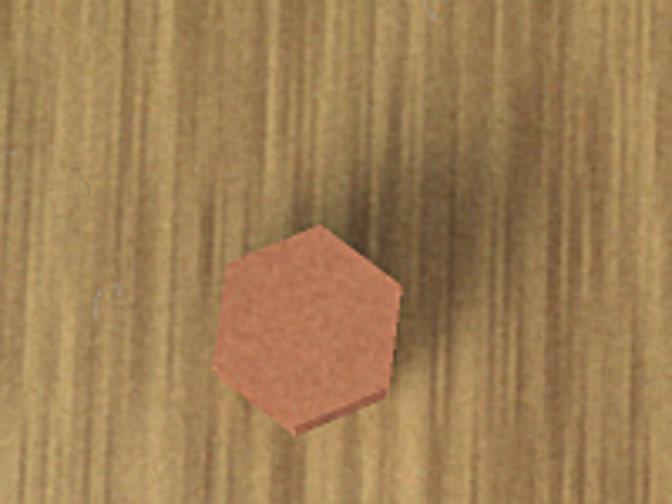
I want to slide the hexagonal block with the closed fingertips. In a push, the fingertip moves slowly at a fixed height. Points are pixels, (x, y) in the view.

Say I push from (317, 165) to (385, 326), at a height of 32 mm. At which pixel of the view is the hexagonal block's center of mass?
(307, 333)

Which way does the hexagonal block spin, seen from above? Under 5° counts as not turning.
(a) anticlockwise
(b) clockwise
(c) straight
b
